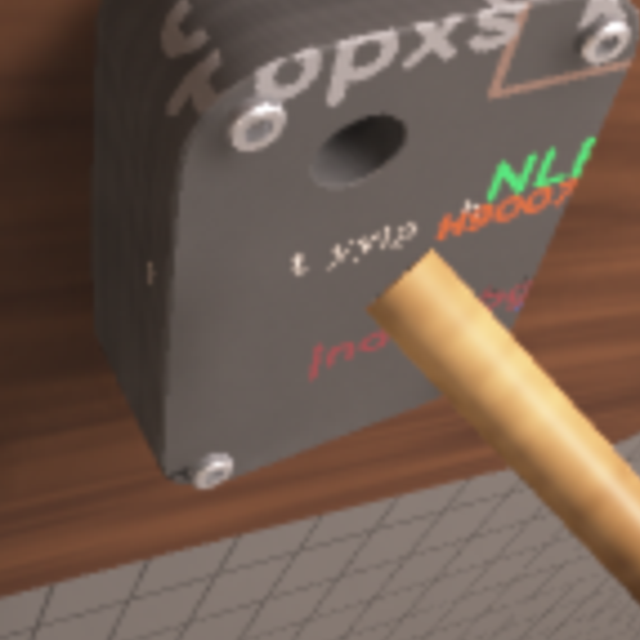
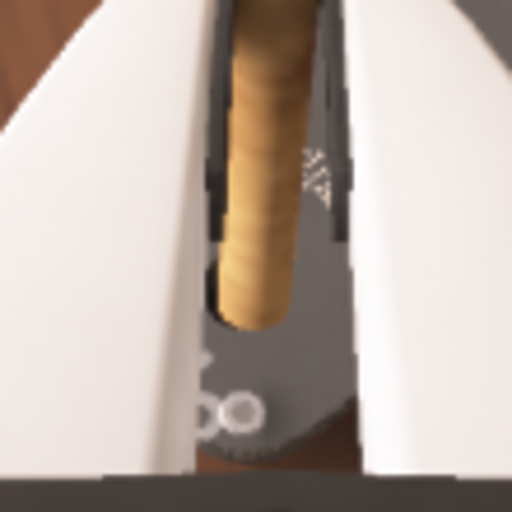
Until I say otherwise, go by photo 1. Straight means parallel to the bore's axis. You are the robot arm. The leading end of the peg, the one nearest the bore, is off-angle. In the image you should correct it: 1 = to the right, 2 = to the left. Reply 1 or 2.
1

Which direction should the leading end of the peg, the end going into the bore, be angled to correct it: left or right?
right

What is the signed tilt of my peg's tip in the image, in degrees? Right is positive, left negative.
-10.7°

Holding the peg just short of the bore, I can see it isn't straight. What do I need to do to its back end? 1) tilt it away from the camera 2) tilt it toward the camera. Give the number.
2

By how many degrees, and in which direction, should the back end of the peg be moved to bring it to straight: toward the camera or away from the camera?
29.7°, toward the camera

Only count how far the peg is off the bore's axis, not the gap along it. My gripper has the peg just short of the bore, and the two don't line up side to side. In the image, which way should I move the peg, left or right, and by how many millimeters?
Right, 2.5 mm

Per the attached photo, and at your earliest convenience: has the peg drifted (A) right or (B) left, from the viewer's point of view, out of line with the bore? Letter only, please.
B

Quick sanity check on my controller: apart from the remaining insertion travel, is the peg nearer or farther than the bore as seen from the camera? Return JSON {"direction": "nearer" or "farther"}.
{"direction": "nearer"}

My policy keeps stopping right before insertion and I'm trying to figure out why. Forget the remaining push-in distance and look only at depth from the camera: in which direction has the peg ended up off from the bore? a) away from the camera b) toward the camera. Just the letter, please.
b

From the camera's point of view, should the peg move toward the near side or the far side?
Toward the far side.
